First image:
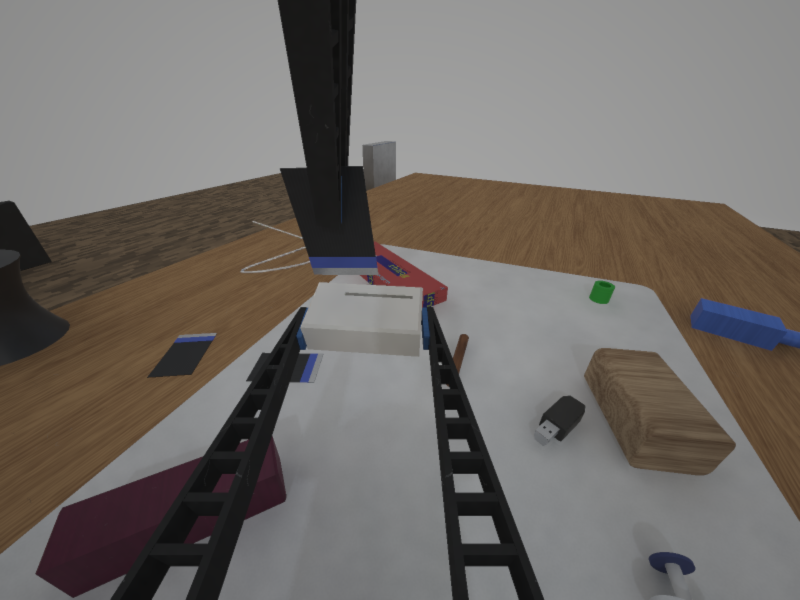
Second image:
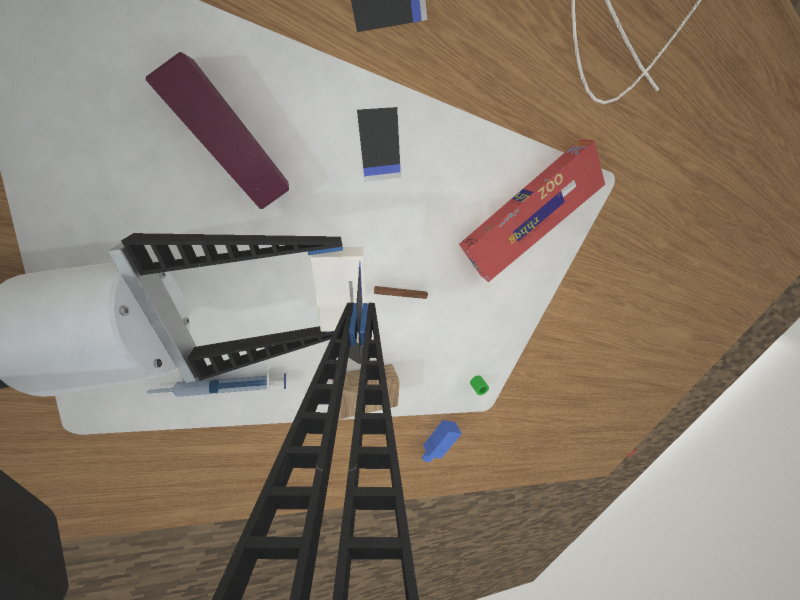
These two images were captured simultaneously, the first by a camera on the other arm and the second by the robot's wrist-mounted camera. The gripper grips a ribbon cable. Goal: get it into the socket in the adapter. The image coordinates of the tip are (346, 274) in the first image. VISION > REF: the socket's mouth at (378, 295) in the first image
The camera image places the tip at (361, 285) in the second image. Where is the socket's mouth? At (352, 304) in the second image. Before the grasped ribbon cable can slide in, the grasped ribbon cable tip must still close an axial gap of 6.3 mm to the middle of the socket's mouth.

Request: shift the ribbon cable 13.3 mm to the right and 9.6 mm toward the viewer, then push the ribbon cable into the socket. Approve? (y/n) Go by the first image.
No. Tilt the ribbon cable's rear end 3° to the right, pivoting on its tip. Then make that move, and slide it straight in.

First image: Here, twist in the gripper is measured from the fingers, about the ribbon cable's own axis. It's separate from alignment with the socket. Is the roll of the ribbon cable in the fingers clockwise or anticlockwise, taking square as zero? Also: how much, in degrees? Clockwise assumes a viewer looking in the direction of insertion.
1° anticlockwise
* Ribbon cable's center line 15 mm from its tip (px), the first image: (339, 246)
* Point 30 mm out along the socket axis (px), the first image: (374, 237)
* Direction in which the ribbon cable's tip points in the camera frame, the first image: [0.06, 0.71, 0.70]
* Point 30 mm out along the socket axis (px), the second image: (350, 334)
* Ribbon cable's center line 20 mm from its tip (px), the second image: (360, 302)
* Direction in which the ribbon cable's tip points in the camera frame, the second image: [-0.09, -0.46, 0.88]
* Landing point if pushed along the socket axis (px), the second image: (361, 280)
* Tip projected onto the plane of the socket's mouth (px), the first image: (347, 284)
